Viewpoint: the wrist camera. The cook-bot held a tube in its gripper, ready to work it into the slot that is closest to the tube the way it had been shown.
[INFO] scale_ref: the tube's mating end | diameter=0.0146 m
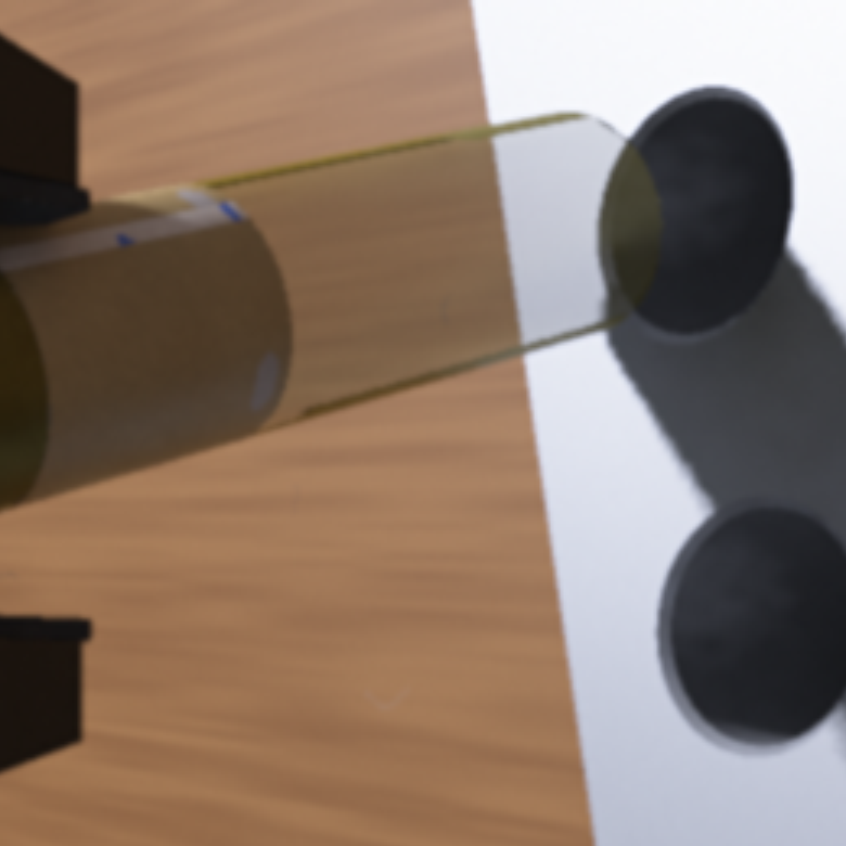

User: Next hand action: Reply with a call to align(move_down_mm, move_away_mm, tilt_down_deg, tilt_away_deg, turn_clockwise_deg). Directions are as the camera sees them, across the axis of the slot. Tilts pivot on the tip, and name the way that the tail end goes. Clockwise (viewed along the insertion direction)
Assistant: align(-1.9, -4.3, -16, 8, 0)

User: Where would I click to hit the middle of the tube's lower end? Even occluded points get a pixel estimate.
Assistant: [580, 222]

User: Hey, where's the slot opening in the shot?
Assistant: [692, 215]

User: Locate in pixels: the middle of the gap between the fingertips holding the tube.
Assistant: [24, 430]

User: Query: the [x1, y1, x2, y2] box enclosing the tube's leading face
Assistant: [503, 119, 661, 321]

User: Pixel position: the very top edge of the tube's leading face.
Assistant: [588, 120]

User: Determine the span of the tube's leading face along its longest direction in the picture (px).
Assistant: 202 px

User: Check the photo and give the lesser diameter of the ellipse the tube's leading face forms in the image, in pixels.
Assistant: 156 px

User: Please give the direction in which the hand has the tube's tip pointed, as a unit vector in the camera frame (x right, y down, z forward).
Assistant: [0.73, -0.31, 0.61]

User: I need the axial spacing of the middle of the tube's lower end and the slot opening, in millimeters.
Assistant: 5.7 mm
